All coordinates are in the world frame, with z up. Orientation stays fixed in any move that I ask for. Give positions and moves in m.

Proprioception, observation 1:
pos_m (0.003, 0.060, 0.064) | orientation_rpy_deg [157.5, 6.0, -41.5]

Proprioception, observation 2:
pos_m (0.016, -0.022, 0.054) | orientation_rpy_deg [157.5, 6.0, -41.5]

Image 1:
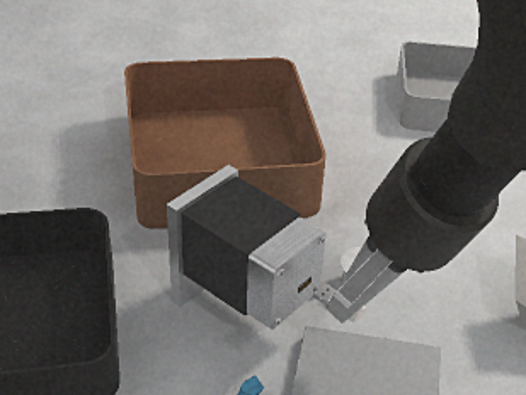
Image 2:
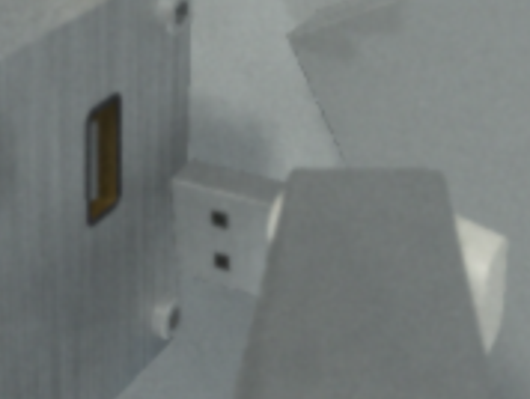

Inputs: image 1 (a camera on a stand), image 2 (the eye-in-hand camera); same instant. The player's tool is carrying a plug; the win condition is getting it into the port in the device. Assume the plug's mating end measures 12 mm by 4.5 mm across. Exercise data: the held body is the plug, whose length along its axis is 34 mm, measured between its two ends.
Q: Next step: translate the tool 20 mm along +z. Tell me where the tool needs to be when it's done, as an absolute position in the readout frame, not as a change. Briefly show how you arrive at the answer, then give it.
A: Now at (0.016, -0.022, 0.054)
Move by (0.000, 0.000, 0.020)
x: 0.016 + 0.000 = 0.016
y: -0.022 + 0.000 = -0.022
z: 0.054 + 0.020 = 0.074
So: (0.016, -0.022, 0.074)
